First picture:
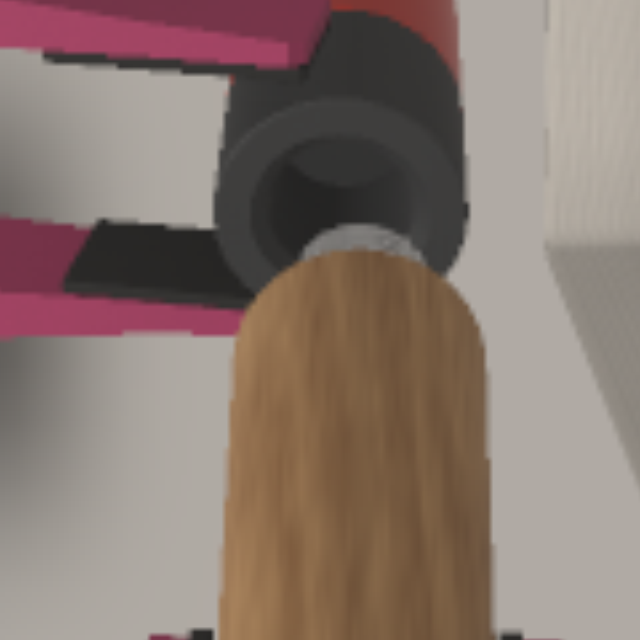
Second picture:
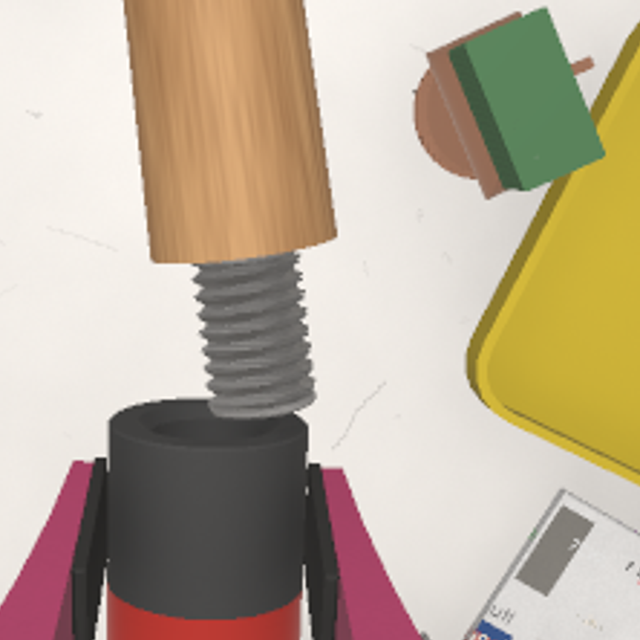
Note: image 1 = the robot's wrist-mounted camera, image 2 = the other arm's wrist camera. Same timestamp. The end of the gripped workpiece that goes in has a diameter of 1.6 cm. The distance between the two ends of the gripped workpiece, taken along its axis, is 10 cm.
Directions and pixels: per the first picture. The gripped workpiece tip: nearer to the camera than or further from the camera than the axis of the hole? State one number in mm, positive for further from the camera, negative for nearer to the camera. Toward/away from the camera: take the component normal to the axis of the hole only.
8
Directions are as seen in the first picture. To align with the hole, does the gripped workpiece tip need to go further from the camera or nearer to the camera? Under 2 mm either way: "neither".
Nearer
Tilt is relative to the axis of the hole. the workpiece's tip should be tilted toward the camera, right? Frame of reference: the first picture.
yes
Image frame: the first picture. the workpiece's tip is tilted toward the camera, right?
no
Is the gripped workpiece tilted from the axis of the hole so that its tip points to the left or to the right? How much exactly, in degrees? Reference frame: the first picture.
0°
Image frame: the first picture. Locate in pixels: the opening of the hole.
(340, 216)
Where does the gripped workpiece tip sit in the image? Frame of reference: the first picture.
(360, 286)
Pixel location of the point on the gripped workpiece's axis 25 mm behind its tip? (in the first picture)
(359, 376)
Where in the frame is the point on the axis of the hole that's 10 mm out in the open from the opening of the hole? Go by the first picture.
(338, 261)
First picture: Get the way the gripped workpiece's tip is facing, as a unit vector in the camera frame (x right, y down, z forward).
[0.02, -0.45, 0.89]
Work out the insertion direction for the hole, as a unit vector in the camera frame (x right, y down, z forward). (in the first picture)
[0.03, -0.58, 0.82]
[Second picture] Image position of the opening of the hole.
(208, 421)
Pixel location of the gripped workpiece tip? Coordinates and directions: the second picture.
(263, 405)
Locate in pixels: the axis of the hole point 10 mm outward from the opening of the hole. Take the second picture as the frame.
(209, 351)
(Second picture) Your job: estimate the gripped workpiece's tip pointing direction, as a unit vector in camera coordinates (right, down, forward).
[0.13, 0.97, 0.18]
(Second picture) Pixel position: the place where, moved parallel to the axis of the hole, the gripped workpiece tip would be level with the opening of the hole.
(262, 418)
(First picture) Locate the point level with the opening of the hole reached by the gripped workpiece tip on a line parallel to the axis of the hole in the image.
(360, 278)
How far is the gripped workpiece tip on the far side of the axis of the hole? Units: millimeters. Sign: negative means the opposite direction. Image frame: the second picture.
2
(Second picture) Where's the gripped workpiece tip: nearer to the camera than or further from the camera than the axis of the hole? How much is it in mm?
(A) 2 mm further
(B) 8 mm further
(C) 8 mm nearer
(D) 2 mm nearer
A
